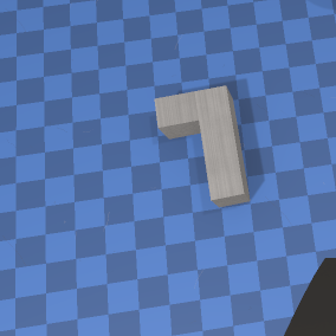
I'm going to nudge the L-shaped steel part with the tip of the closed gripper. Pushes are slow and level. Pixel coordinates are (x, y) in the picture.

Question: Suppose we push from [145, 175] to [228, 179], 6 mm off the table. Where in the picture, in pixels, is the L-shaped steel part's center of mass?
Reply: [211, 138]

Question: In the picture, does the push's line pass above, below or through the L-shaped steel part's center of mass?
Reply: Below it

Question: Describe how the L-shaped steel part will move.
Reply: It slides, and turns counterclockwise by about 20° (seen from above).
